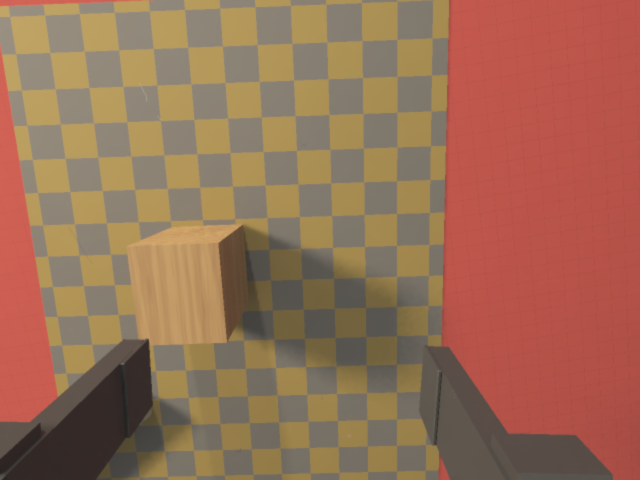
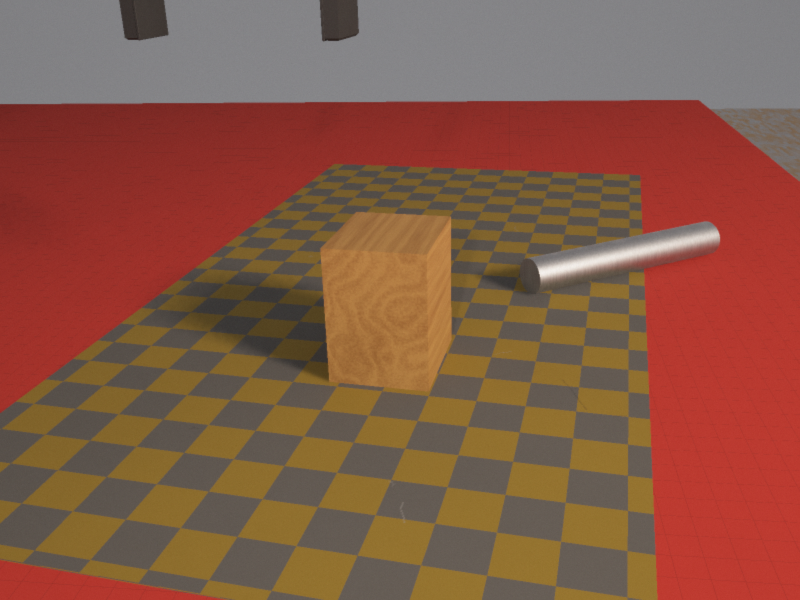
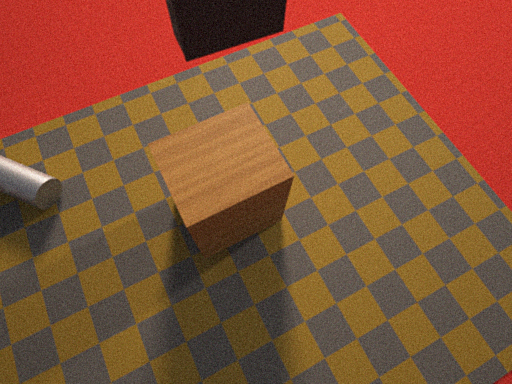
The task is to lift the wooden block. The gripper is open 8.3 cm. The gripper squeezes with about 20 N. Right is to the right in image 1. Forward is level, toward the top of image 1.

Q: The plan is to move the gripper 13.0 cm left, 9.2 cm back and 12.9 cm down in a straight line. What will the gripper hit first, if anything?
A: Nothing
